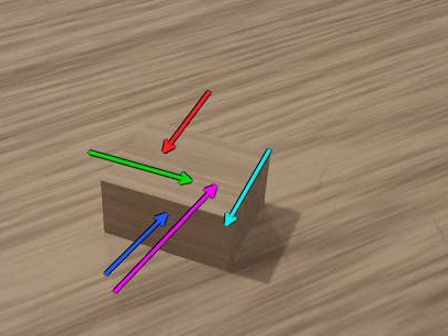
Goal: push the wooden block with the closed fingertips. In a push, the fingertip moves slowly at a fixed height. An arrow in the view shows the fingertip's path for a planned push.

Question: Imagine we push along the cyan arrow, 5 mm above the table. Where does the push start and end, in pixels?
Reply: From (269, 150) to (226, 223)

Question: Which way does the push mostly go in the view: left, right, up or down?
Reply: down

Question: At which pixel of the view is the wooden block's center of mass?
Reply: (186, 192)

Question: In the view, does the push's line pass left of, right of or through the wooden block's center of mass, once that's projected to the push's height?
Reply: Right of it

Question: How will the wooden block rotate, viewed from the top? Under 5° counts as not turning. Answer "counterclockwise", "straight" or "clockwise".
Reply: clockwise
